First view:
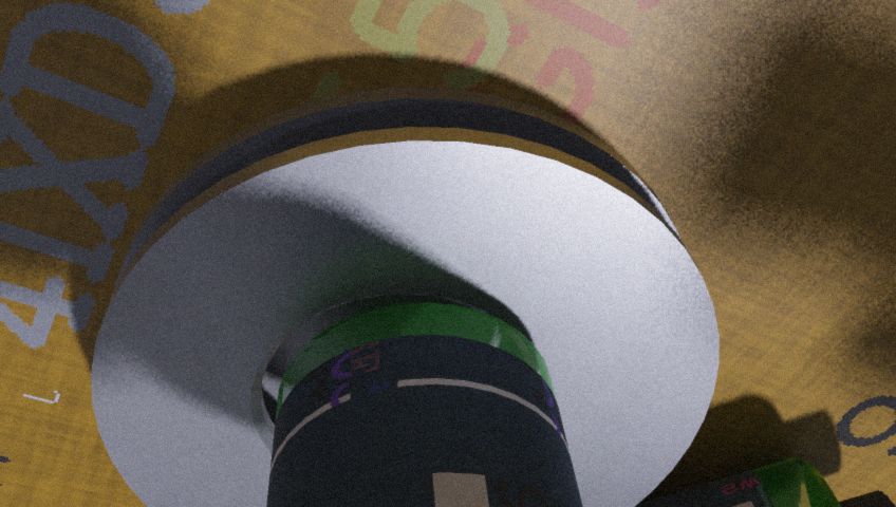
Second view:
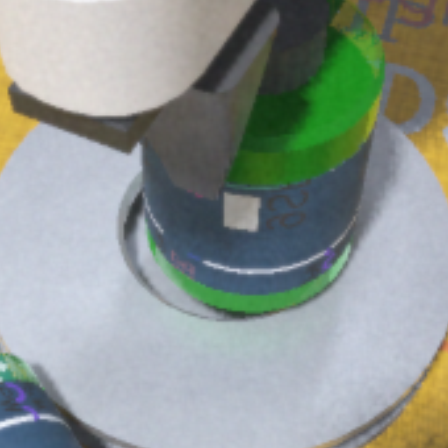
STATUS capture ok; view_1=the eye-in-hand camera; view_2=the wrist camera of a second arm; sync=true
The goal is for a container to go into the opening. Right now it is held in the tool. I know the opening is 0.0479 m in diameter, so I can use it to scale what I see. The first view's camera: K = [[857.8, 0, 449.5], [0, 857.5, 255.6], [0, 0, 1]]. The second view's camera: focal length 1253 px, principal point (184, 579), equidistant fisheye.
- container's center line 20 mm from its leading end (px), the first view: (422, 494)
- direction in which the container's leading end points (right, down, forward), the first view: [-0.08, -0.61, 0.79]
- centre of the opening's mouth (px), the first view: (397, 405)
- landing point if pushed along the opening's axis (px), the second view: (248, 233)
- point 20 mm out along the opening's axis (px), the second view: (232, 175)
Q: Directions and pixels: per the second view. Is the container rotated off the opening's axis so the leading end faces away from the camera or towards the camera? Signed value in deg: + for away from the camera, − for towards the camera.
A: -1
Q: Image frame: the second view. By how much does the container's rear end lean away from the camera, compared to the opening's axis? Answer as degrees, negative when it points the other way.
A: 1
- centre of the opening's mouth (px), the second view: (228, 225)
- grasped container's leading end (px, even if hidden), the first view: (415, 398)
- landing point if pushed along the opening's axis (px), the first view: (414, 387)
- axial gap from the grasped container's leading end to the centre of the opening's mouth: 2.6 mm
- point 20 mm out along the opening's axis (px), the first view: (404, 497)
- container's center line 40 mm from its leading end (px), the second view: (256, 119)
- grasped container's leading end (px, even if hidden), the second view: (249, 227)
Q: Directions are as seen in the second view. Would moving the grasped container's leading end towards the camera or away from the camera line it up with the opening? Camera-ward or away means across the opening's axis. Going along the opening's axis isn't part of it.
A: away
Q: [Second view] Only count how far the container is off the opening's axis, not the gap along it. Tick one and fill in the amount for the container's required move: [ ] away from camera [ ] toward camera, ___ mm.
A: Away from camera, 1.8 mm
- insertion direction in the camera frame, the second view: [-0.02, 0.29, 0.96]
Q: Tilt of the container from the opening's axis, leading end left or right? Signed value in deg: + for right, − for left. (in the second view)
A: 1
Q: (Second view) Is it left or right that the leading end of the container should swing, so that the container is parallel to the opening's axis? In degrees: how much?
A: left, 1°
